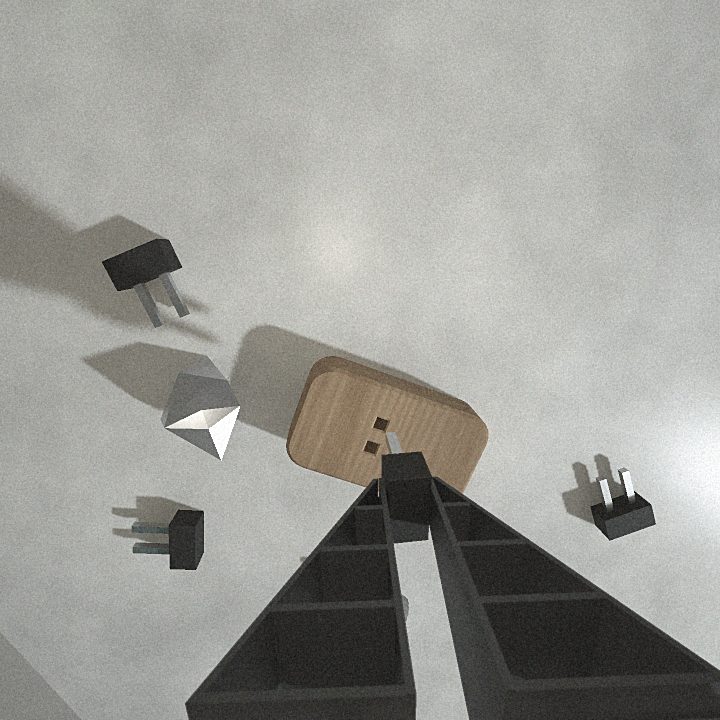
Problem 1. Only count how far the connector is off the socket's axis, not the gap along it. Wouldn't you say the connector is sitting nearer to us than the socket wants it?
Yes

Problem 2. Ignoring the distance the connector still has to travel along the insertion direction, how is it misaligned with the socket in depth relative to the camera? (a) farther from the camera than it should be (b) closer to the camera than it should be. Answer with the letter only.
b

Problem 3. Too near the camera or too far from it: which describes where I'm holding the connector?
Too near the camera.

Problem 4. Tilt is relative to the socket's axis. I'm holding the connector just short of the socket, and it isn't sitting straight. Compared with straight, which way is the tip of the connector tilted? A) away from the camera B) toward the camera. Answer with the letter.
B

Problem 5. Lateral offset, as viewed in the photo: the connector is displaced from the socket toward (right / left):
Right

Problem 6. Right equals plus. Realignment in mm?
-4.5 mm

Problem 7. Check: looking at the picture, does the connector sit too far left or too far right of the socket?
Too far right

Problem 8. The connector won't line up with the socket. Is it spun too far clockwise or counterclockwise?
It's spun 23° too far counterclockwise.

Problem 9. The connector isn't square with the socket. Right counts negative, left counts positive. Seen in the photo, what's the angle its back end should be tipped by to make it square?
2°

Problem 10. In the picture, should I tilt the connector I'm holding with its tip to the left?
No
